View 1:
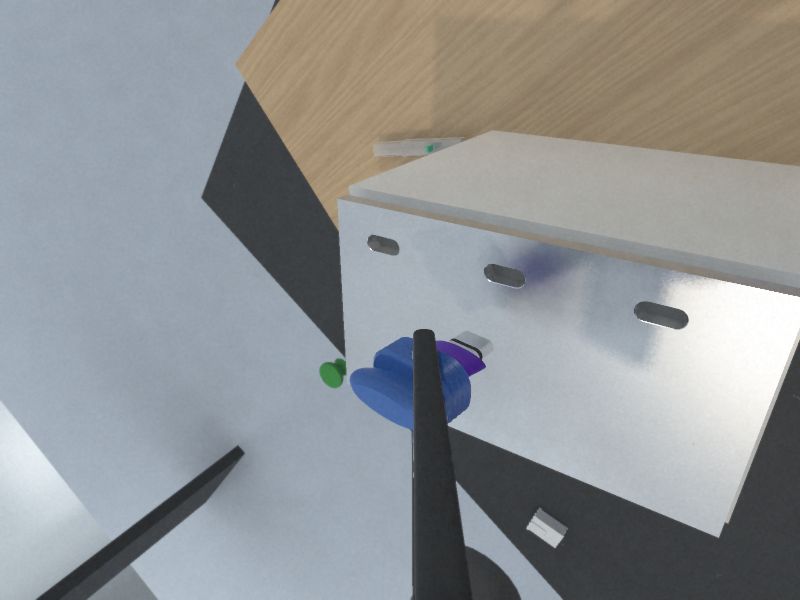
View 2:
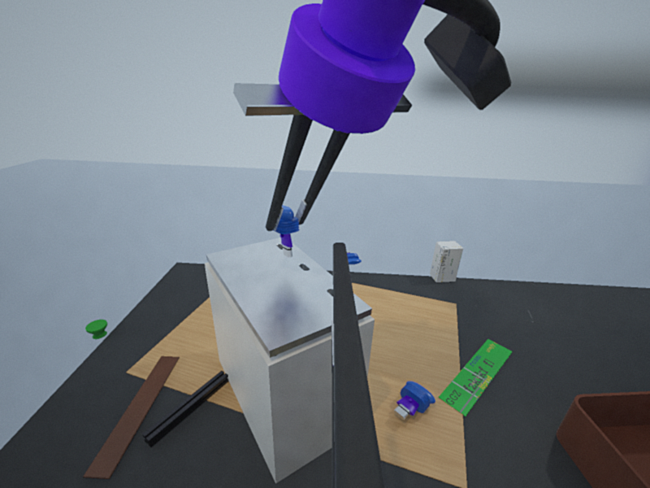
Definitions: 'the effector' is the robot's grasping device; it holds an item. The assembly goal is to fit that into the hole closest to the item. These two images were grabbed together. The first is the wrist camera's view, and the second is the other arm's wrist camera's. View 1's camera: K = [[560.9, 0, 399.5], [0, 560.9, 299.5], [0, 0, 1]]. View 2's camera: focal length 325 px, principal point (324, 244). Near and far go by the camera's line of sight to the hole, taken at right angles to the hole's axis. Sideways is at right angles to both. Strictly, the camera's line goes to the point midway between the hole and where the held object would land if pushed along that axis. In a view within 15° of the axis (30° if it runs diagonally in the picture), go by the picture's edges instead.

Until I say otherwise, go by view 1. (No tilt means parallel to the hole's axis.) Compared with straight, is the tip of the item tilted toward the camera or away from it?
The tip is tilted 6° toward the camera.

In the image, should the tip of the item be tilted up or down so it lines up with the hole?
up

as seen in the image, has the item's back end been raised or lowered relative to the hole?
it's been raised.

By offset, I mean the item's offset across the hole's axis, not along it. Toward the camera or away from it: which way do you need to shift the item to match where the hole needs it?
Toward

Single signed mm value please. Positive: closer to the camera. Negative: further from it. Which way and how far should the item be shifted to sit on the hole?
13.0

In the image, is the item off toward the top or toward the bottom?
Bottom

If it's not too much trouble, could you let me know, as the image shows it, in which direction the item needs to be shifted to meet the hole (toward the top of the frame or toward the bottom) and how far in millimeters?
Toward the top of the frame, 9.3 mm
